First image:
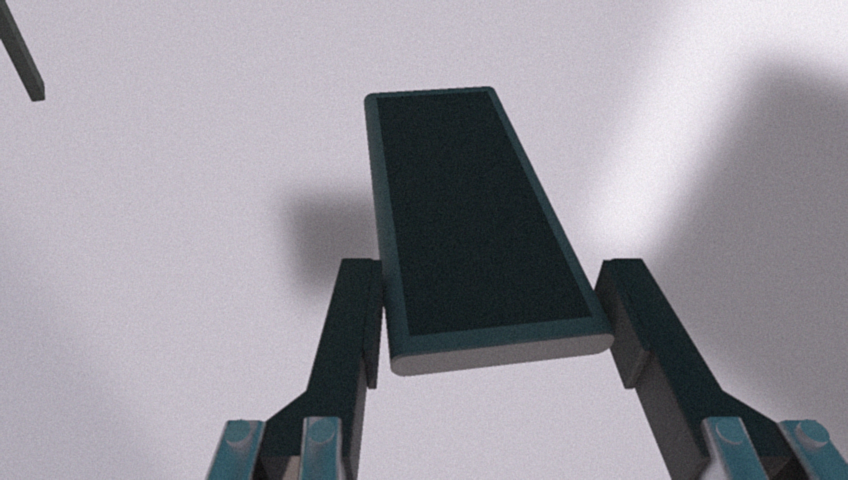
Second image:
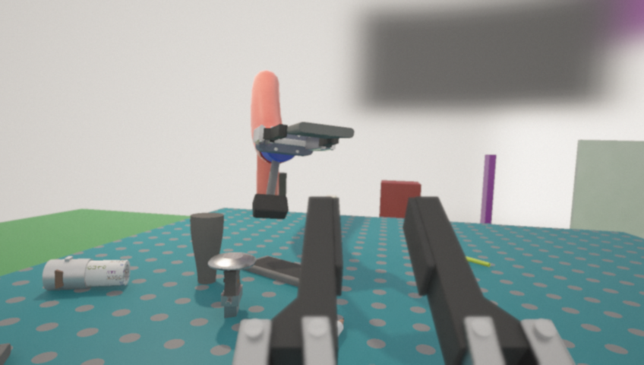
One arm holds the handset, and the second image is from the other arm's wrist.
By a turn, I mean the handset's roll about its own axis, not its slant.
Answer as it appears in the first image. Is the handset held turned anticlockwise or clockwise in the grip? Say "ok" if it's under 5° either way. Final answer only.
ok
